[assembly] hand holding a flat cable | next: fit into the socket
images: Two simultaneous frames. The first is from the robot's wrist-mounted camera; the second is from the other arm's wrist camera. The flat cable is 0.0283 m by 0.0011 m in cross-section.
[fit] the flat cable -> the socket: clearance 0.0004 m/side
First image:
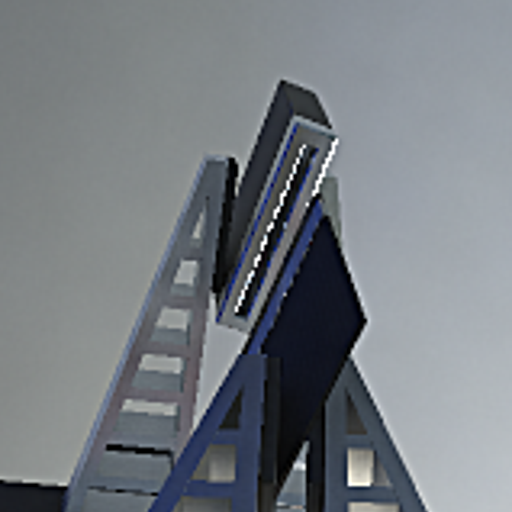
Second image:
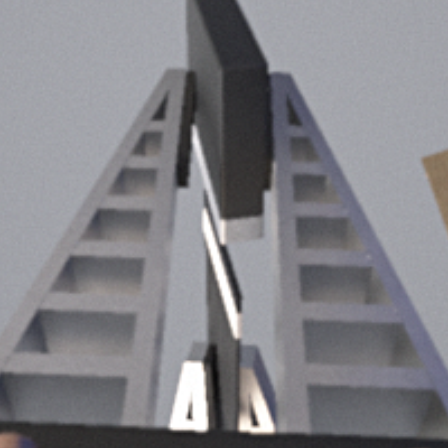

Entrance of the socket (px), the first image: x=274, y=235
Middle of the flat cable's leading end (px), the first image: x=277, y=280
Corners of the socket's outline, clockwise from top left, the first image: x=305, y=144, x=316, y=148, x=246, y=319, x=235, y=315
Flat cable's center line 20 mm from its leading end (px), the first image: x=289, y=338
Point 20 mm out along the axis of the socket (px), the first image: x=284, y=283
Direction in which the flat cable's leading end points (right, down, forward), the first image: [-0.08, -0.48, 0.87]
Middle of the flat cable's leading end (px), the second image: x=221, y=237
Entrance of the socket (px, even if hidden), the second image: x=222, y=176
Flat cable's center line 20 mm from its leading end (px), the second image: x=221, y=315
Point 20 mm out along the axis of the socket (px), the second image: x=222, y=260
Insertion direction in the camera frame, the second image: [0.00, -0.85, -0.52]
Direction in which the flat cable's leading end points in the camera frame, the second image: [0.00, -0.85, -0.52]
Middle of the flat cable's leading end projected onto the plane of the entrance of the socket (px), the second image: x=220, y=186
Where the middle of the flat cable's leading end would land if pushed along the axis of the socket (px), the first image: x=272, y=253
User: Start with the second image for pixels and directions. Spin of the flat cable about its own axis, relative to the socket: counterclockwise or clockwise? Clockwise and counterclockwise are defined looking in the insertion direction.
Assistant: Clockwise
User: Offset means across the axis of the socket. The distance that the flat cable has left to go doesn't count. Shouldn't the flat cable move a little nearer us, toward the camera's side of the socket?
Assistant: No
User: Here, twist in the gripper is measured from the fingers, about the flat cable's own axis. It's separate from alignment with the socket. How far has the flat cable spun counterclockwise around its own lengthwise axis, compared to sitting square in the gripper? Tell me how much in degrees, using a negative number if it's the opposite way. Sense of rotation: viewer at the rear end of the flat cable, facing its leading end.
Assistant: -22.2
